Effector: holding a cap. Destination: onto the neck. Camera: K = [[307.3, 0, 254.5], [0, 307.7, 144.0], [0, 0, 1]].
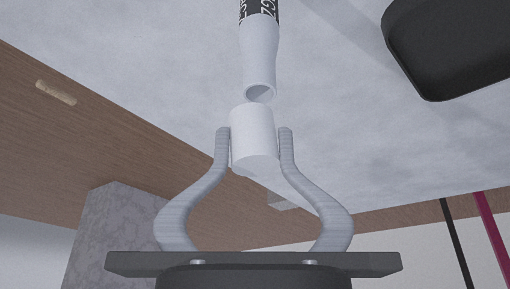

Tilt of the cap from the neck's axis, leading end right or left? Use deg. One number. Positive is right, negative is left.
-5
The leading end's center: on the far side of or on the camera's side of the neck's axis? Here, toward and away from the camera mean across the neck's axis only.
Far side
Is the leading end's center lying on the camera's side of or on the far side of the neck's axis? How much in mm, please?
4 mm to the far side
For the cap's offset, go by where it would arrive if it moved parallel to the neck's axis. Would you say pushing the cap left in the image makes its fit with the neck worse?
Yes
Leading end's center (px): (250, 115)
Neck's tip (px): (259, 94)
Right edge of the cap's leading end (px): (273, 114)
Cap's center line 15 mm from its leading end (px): (253, 142)
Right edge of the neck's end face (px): (276, 94)
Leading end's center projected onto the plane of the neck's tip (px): (251, 99)
